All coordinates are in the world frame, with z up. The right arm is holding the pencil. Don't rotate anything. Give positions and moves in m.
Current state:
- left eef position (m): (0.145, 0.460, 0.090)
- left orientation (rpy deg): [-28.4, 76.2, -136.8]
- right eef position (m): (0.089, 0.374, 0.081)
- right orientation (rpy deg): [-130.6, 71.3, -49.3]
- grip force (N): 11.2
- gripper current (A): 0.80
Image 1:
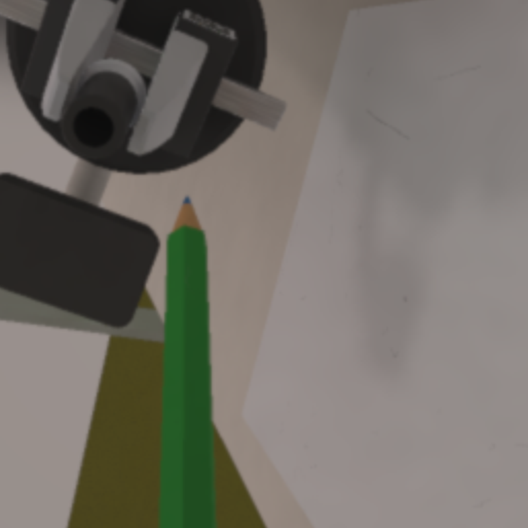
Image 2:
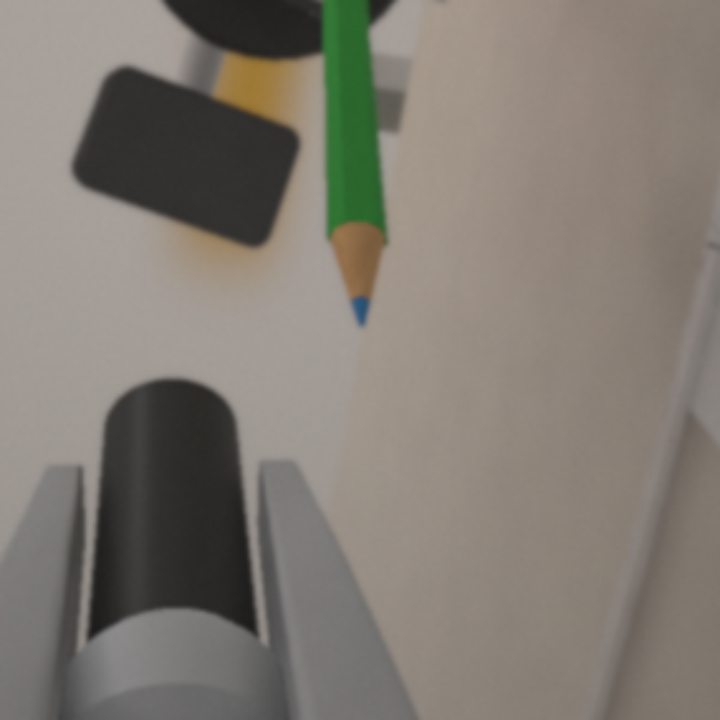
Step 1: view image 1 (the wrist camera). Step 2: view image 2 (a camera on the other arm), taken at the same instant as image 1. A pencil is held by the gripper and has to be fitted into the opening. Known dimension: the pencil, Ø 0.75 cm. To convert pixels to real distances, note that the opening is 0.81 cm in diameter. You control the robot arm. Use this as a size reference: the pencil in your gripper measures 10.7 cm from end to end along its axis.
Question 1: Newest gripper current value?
0.80 A

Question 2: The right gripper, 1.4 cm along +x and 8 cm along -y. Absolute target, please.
(0.103, 0.294, 0.081)
